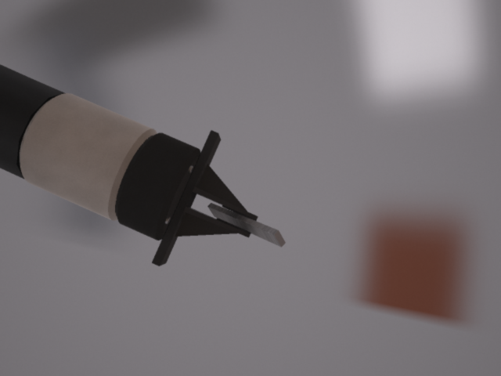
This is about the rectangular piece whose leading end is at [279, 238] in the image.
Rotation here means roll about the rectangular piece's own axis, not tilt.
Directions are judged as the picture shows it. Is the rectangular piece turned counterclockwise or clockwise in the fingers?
Clockwise

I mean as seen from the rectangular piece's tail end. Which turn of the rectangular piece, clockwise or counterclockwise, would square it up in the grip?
Clockwise

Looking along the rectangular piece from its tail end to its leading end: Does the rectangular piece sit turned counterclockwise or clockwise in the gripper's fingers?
Counterclockwise
